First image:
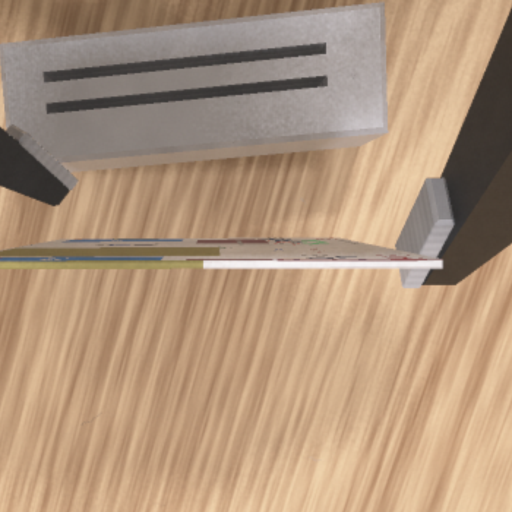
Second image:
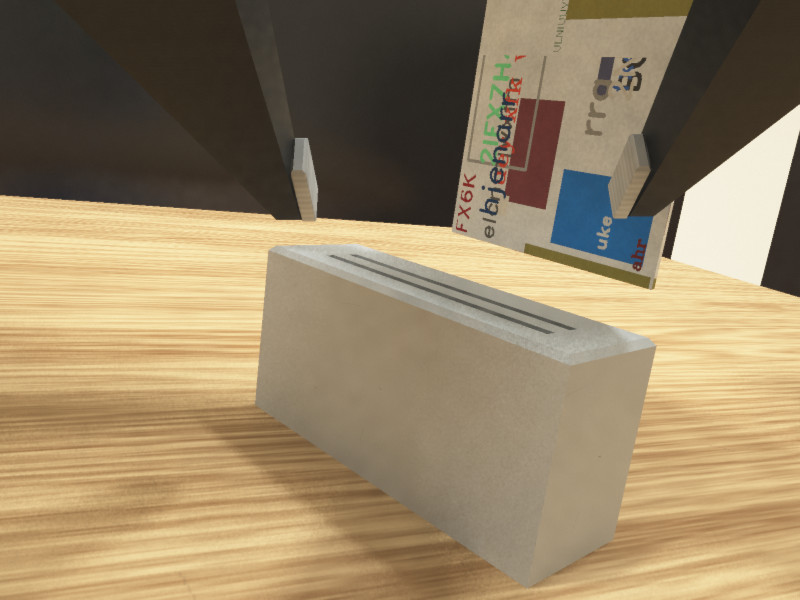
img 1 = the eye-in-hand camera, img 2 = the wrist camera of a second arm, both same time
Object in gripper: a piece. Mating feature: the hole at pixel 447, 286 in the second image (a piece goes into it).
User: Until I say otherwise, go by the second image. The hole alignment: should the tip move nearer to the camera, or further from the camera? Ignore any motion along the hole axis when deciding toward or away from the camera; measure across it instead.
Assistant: nearer
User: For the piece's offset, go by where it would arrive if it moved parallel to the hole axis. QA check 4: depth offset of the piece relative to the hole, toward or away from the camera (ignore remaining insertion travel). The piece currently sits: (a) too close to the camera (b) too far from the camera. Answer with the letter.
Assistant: b
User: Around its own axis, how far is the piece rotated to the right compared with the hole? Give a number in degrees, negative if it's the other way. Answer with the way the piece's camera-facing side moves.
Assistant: -4
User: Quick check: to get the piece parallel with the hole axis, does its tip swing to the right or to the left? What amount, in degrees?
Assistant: 0 degrees
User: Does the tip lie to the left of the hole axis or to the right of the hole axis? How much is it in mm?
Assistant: right, 16.8 mm
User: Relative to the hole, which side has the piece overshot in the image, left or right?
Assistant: Right
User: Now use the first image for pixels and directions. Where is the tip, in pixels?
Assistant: [197, 240]
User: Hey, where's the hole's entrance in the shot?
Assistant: [184, 95]
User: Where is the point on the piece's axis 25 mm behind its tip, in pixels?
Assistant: [194, 244]
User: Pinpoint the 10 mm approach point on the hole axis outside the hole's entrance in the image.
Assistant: [182, 88]
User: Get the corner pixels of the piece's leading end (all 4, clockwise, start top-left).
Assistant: [68, 239], [330, 237], [329, 242], [68, 243]
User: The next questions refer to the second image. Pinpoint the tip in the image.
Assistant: [539, 257]
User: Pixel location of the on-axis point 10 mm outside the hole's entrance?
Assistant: [455, 232]
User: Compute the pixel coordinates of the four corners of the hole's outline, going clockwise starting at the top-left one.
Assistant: [350, 255], [357, 254], [575, 328], [568, 329]
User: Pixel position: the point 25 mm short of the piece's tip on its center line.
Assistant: [561, 136]
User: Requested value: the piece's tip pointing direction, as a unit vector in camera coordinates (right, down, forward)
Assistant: [-0.14, 0.96, 0.23]
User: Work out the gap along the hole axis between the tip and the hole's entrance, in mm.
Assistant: 4.5 mm
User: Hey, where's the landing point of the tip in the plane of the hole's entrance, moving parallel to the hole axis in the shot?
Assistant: [535, 278]
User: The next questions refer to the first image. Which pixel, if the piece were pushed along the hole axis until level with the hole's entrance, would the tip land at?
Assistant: [197, 240]
